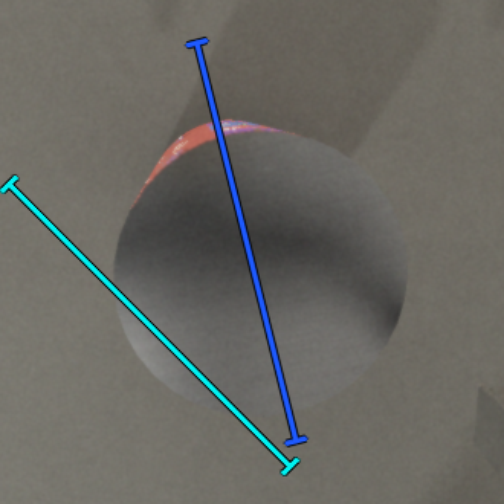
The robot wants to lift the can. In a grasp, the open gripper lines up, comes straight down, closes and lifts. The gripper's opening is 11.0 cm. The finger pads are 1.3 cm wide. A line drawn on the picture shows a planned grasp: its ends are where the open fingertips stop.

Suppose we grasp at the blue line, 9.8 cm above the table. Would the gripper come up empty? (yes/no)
no
